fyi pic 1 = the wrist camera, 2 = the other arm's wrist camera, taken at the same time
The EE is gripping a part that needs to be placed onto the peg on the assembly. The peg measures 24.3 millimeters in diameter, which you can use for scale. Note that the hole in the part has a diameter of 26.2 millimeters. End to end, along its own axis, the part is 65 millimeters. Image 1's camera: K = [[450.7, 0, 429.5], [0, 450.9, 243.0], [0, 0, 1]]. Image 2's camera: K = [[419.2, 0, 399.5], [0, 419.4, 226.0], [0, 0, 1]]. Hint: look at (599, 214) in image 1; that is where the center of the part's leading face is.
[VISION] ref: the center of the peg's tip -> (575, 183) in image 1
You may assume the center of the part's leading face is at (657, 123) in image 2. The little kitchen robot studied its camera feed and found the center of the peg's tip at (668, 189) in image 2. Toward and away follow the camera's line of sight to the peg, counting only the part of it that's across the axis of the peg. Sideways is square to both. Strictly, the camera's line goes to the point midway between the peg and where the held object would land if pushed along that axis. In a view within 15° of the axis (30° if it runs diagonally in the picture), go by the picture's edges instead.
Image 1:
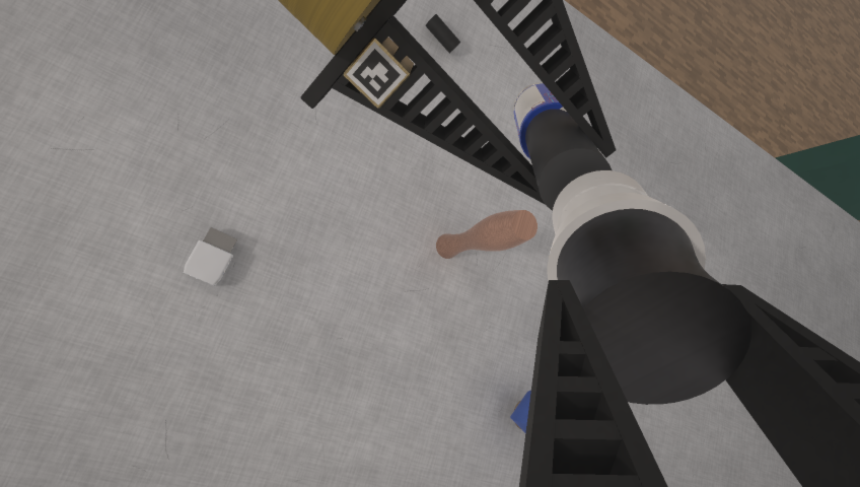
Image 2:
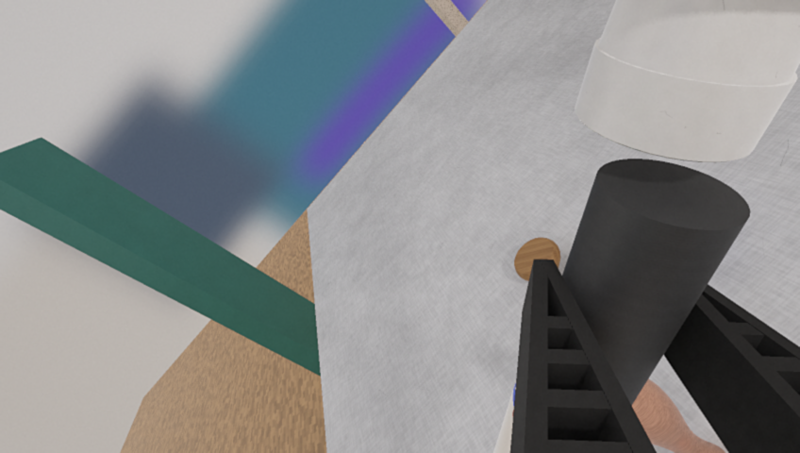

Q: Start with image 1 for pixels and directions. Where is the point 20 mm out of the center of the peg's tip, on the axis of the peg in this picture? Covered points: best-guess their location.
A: (586, 206)
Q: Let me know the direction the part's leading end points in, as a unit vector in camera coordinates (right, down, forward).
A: [0.15, -0.46, 0.88]
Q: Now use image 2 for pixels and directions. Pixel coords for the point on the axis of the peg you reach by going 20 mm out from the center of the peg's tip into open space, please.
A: (722, 74)
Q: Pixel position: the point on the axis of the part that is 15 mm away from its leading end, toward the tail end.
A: (696, 38)
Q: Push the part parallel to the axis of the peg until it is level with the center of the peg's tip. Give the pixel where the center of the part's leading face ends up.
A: (642, 162)
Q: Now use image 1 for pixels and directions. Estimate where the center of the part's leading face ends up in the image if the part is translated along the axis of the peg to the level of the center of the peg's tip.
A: (594, 204)
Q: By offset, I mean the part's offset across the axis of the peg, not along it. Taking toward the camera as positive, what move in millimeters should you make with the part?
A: 10.1 mm
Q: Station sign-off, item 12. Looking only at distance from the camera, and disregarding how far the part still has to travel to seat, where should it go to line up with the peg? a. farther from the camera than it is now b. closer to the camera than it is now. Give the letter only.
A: b
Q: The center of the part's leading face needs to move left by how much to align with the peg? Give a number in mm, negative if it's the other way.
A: 2.3
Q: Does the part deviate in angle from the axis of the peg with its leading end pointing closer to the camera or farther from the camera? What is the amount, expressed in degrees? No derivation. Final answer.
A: Farther, 1 deg
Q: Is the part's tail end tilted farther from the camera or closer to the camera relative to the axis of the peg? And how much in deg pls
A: Closer, 1 deg
